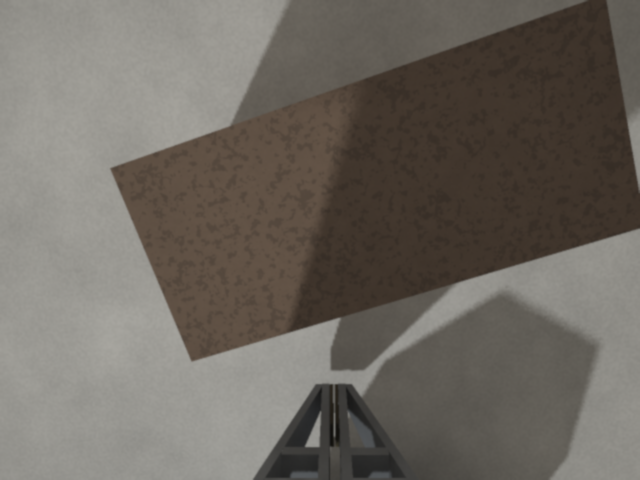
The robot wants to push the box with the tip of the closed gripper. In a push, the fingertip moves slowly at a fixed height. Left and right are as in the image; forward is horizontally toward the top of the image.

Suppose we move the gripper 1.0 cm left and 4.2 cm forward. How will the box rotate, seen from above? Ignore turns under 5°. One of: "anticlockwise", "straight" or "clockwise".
clockwise
